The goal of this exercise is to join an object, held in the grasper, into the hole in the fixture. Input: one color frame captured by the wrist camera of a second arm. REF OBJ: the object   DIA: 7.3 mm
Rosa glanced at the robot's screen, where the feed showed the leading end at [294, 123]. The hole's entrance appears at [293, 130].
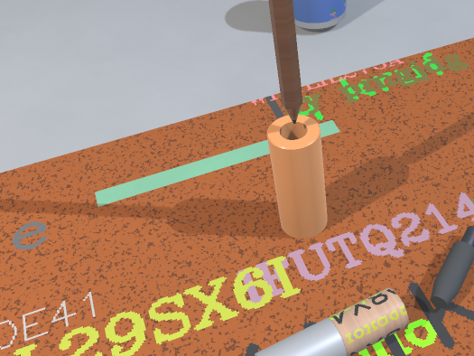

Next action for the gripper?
It's lined up and straight, so push it straight in.

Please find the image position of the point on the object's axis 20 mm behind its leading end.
[289, 76]

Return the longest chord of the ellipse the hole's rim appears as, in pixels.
28

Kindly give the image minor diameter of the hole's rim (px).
18

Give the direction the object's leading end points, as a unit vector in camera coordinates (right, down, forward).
[0.04, 0.73, 0.69]

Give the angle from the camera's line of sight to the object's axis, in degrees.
50.2

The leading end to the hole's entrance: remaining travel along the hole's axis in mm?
3 mm

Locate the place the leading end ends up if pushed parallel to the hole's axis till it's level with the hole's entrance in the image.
[295, 129]
